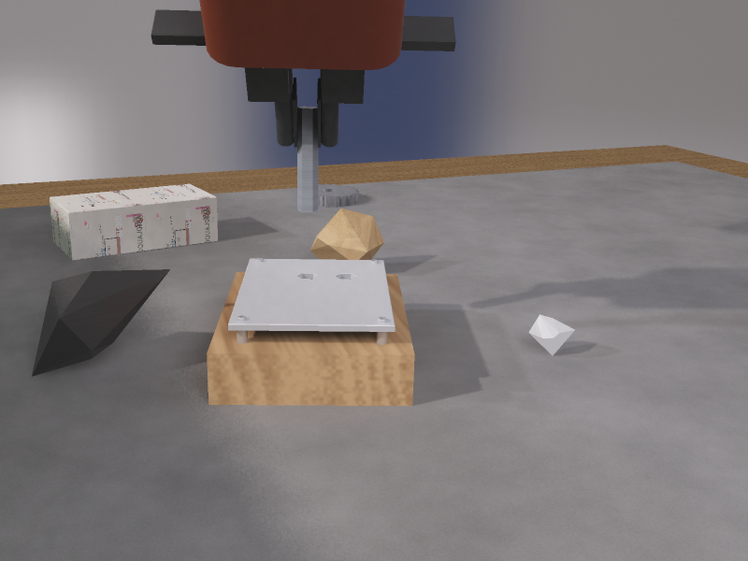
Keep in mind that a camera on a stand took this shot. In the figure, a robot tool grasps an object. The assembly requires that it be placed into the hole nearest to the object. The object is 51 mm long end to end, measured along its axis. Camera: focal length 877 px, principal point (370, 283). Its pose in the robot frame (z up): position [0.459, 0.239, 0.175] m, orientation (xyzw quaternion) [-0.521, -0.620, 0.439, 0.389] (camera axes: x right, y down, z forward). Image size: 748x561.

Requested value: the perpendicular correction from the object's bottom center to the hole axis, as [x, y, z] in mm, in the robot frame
[0.0, 0.0, 0.0]

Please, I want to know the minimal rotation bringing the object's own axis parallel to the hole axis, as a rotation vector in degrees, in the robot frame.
[0, 0, 0]

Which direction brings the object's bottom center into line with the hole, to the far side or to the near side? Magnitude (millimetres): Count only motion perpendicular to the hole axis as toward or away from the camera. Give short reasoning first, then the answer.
Bottom at (307, 210), hole at (307, 275)
Gap along the axis ≈ 35.1 mm
Pushed straight in, it lands at (307, 275)
Its miss has a component of 0.0 px to the near side
Scale that way ≈ 0.59 px/mm
Offset = 0.0 / 0.59 = 0.0 mm
=> 0.0 mm

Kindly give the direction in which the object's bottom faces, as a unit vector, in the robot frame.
[0.00, 0.00, -1.00]

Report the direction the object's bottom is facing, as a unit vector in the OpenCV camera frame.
[-0.02, 0.95, 0.31]

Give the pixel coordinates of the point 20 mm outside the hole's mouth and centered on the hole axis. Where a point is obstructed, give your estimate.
(307, 238)

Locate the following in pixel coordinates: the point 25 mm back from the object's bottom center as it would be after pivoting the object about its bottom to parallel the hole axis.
(307, 161)
